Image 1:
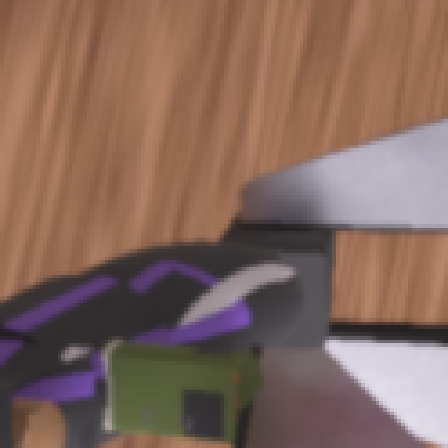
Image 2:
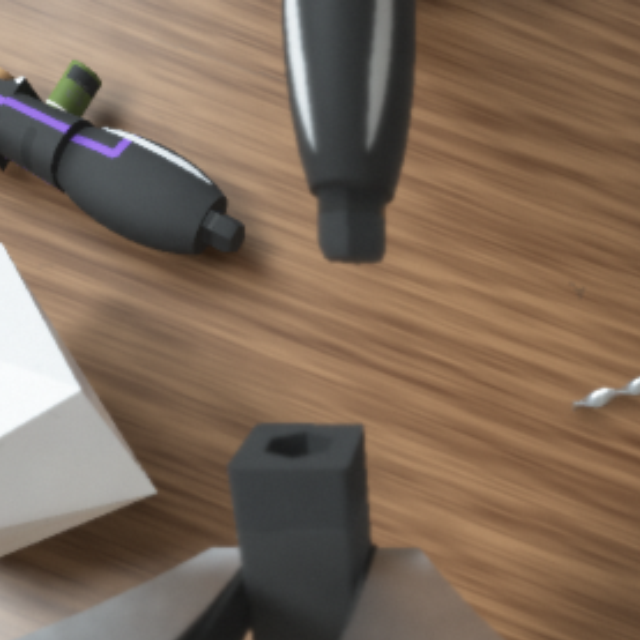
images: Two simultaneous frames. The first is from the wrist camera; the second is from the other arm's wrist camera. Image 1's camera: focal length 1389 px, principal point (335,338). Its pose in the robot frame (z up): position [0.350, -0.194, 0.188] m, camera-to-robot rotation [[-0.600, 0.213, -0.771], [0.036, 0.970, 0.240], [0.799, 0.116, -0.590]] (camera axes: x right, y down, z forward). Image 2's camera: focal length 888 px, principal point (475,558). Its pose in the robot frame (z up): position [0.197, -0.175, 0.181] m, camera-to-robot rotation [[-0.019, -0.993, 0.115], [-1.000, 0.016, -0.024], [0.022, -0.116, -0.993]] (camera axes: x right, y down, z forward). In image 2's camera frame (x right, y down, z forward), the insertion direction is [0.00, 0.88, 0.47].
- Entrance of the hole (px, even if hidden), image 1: (266,305)
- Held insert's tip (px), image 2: (353,260)
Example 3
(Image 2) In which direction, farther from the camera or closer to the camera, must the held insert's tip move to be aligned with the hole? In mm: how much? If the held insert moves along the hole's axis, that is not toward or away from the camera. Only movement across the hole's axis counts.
Farther, 3 mm
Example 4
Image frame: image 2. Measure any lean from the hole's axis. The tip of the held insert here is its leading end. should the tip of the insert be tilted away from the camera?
yes
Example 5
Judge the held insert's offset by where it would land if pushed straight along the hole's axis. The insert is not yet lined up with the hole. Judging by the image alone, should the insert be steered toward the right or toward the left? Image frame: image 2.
Toward the left
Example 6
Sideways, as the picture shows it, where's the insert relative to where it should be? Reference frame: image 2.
Too far right
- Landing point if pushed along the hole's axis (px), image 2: (365,449)
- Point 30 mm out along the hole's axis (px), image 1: (242,369)
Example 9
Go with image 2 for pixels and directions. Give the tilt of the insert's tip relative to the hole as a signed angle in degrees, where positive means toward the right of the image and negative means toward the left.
-4°
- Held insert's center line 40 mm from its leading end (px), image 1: (77,360)
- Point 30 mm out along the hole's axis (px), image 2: (270,161)
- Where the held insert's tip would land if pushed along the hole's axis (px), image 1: (278,242)
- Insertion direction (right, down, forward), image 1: [0.03, -0.24, 0.97]
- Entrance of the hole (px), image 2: (299,444)
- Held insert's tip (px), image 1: (264,276)
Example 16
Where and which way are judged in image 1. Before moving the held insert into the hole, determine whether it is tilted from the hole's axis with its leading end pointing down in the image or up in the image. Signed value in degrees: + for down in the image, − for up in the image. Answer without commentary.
1
